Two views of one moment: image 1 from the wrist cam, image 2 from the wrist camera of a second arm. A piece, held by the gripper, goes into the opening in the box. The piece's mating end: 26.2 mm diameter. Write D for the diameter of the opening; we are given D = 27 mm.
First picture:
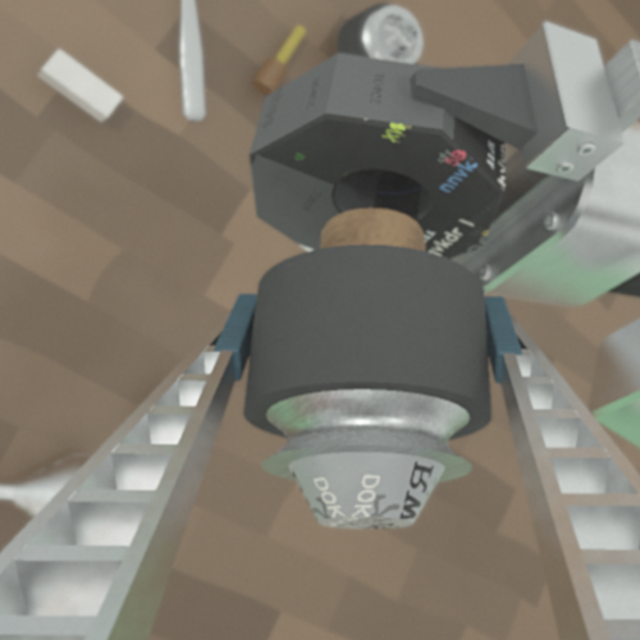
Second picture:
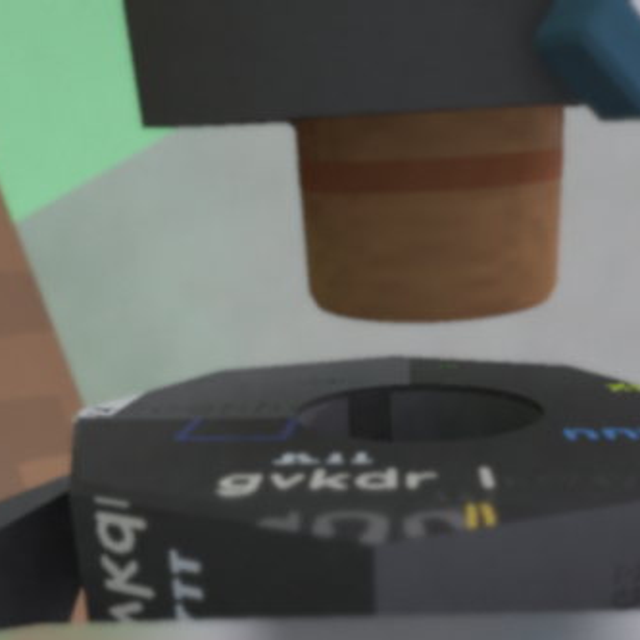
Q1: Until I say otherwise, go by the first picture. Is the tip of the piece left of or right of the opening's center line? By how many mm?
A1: 1.0 mm left

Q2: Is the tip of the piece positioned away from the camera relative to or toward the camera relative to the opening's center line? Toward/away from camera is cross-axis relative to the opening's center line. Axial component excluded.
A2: Toward

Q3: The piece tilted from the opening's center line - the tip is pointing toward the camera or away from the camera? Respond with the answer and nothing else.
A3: Toward

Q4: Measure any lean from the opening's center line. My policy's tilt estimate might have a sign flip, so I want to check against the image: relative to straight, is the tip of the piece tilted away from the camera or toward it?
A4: The tip is tilted toward the camera.
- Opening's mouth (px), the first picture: (381, 201)
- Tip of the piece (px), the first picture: (373, 233)
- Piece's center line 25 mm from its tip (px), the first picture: (370, 326)
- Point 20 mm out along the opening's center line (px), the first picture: (372, 265)
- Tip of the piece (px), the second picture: (431, 295)
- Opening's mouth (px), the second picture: (418, 408)
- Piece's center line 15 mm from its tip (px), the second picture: (428, 144)
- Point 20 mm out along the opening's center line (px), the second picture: (417, 217)
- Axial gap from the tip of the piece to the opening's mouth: 12.0 mm
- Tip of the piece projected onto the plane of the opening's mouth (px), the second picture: (432, 404)
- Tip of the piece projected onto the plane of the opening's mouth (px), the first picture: (378, 196)
